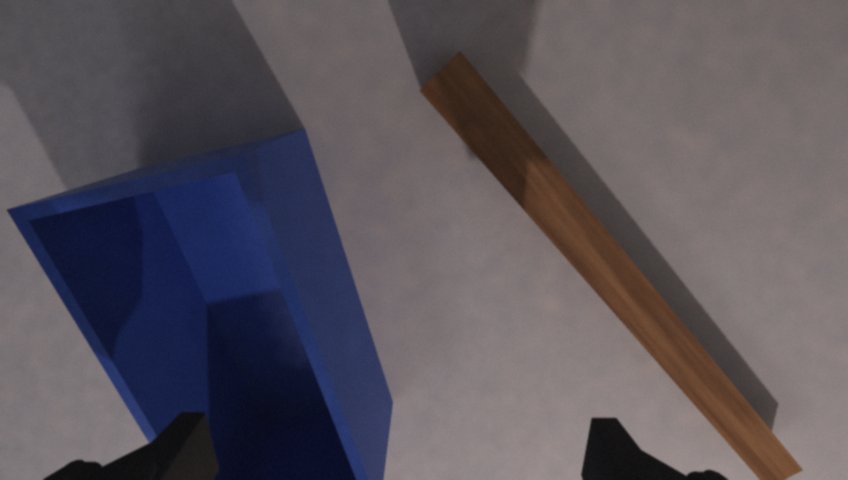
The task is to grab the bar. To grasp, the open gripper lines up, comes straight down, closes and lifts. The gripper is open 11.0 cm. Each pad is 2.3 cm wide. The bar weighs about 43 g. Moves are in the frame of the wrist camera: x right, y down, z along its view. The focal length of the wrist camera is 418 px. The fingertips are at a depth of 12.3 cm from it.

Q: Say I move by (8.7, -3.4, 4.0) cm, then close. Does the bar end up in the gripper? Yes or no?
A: Yes

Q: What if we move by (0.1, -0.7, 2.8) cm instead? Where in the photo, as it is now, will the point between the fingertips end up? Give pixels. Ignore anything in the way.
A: (404, 387)

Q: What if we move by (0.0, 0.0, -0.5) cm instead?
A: (396, 453)

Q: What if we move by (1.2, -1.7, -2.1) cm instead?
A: (440, 418)

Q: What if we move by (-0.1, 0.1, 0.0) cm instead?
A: (394, 448)

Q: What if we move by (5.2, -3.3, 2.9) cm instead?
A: (544, 315)
